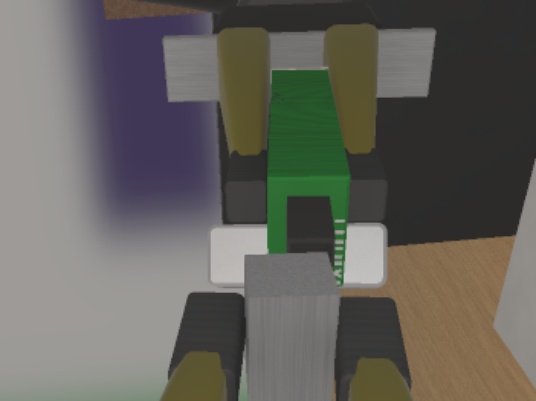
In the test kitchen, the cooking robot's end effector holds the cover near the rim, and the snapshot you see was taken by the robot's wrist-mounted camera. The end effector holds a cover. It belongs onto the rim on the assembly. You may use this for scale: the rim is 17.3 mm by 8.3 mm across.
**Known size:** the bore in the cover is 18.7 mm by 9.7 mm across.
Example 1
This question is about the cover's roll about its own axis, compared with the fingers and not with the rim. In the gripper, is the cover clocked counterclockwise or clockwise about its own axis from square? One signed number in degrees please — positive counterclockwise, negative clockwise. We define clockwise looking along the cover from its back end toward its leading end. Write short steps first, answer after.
Across its leading end, its midline runs from (244, 312) to (323, 309)
Square in the fingers, that would run from (244, 312) to (323, 309)
So it's rolled about 0°
=> 0
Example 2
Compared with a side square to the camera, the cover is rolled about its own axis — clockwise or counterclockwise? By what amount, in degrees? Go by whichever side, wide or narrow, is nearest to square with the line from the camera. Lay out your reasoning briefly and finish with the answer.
Across its leading end, its midline runs from (244, 312) to (323, 309)
Square to the camera, that would run from (245, 317) to (322, 303)
So it's rolled about 9° clockwise
=> 9° clockwise
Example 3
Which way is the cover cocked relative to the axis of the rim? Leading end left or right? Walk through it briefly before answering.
Leading end at (283, 310)
10 mm back along its center line: (290, 347)
If it were straight, that would be at (284, 347)
The difference has a component of 6.2 px right
At about 6.58 px/mm, that's 6.2 / 6.58 = 0.9 mm
Its back end leans asin(0.9 / 10) = 5° that way, so its leading end points left
=> Left
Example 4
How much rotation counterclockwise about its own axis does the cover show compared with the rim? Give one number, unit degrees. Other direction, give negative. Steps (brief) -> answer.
Across its leading end, its midline runs from (244, 312) to (323, 309)
Matched to the rim, that would run from (244, 312) to (323, 308)
So it's rolled about 1° clockwise
=> -1
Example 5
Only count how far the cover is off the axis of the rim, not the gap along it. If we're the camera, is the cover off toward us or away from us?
toward us
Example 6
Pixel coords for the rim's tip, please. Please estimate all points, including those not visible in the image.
(309, 280)
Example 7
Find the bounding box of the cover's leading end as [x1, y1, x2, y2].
[243, 251, 326, 363]
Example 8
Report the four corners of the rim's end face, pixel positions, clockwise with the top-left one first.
(287, 238), (335, 238), (330, 320), (286, 319)
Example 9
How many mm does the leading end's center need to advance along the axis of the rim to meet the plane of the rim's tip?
11.3 mm
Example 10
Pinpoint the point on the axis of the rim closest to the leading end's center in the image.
(312, 316)
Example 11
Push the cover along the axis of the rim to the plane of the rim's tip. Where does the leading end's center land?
(283, 275)
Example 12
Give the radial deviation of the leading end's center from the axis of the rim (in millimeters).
4.9
